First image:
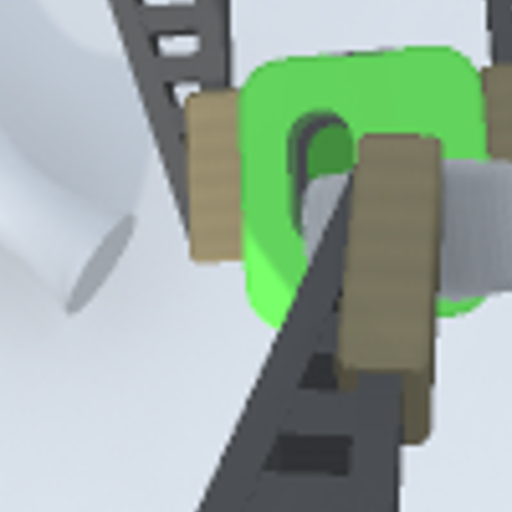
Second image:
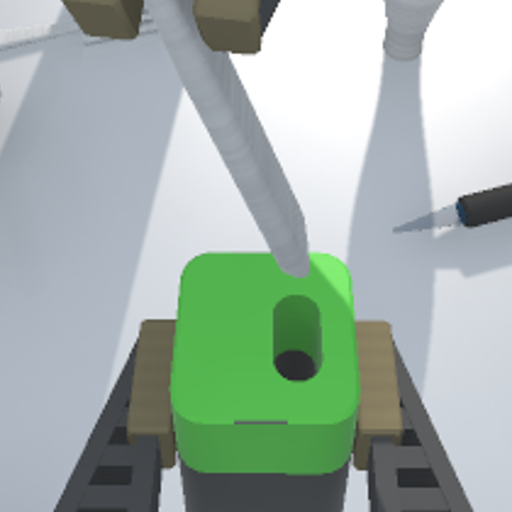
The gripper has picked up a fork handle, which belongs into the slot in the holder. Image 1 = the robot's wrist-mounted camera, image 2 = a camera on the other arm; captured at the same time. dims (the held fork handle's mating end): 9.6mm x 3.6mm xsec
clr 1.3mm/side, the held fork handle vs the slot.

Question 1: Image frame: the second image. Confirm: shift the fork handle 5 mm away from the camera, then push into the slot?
Not yet. That move goes the wrong way. Swing the fork handle's back end 18 degrees right, pivoting on its leading end. Twist it 2 degrees clockwise, as seen from its back end. Shift the fork handle 5 mm toward the camera. Then guide it straight in.
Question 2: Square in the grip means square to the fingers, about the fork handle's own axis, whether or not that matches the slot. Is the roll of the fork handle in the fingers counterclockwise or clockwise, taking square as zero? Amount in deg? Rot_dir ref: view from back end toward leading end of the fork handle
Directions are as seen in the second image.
10 degrees counterclockwise
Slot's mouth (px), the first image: (321, 177)
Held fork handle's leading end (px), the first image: (316, 235)
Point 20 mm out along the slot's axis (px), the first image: (310, 172)
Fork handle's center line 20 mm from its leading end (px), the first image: (382, 231)
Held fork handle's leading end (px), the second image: (300, 258)
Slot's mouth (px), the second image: (297, 336)
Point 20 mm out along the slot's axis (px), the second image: (301, 242)
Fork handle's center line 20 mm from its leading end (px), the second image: (250, 157)
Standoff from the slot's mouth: 10 mm
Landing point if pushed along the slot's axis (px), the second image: (298, 302)
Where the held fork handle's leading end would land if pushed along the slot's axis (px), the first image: (321, 233)
